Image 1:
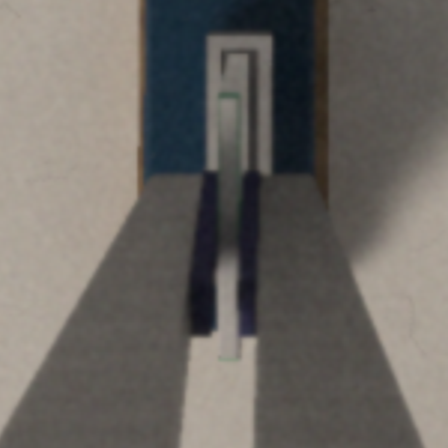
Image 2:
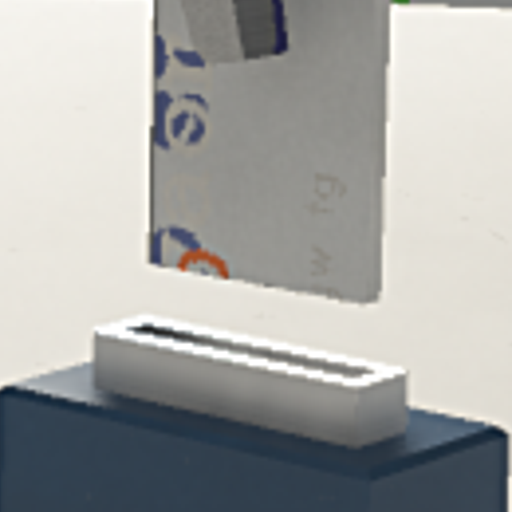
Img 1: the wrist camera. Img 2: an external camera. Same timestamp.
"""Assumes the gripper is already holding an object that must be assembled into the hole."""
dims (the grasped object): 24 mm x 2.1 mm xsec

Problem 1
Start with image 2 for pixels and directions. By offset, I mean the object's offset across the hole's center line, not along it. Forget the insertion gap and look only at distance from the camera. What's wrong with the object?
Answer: Too close to the camera.

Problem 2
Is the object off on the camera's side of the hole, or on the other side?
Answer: the camera's side

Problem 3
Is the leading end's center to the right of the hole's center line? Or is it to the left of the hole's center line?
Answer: Right

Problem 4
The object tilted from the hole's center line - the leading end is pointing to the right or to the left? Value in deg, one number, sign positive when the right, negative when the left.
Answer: 0.0

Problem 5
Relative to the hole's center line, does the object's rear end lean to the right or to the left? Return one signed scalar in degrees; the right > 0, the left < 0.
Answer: 0.0
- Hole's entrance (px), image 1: (239, 160)
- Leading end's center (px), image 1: (238, 159)
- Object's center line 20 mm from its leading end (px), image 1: (232, 198)
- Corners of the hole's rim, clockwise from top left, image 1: (220, 49), (258, 49), (257, 271), (220, 271)
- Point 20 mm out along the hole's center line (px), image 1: (234, 198)
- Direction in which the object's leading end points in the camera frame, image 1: [0.00, 0.02, 1.00]
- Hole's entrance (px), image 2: (246, 349)
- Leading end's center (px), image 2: (260, 283)
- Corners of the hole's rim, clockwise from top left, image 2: (117, 330), (147, 322), (383, 370), (353, 379)
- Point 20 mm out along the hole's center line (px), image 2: (251, 135)
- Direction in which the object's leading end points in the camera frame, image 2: [0.03, 0.98, 0.22]
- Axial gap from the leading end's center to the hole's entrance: 0.65 cm
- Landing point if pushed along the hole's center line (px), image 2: (259, 352)
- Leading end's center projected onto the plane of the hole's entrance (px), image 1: (239, 148)
